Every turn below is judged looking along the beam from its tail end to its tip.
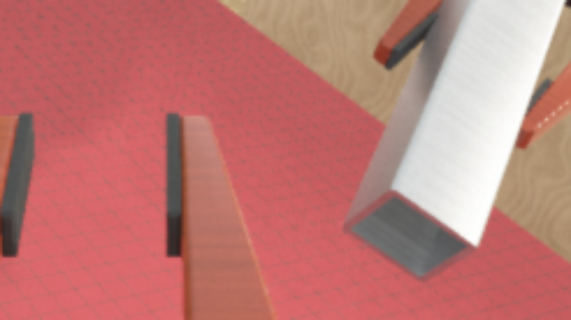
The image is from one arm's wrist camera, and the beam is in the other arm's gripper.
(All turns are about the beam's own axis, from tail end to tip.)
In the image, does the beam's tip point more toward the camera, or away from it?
Toward
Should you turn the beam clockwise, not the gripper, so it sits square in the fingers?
Yes
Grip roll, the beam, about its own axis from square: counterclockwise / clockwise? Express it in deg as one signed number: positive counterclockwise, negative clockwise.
19
